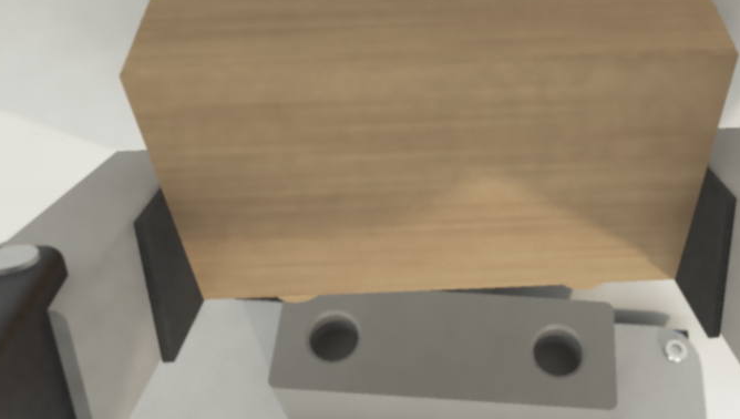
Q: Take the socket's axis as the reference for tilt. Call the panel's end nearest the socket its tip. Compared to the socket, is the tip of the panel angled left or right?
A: Right.
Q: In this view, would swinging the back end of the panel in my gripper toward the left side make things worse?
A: Yes
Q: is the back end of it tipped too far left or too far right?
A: left
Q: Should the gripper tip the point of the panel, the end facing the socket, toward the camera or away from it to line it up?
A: Away from it
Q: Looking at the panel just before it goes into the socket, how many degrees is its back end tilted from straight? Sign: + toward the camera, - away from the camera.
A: -13.0°
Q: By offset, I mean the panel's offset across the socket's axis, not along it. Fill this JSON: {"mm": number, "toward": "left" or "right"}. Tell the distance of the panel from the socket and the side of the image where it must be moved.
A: {"mm": 0.9, "toward": "right"}
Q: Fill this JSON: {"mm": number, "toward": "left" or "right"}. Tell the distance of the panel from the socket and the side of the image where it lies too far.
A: {"mm": 0.9, "toward": "left"}
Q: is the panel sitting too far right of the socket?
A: no
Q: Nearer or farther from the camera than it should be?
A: nearer
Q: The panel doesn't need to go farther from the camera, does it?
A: Yes, it does.
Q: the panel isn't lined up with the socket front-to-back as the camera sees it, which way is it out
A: forward, toward the camera
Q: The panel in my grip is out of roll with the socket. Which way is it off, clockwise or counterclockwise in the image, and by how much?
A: Counterclockwise, by 6.1°.
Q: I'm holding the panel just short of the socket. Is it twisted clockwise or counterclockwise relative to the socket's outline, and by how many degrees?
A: Counterclockwise, 6.1 degrees.
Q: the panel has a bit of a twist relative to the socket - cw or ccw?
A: ccw
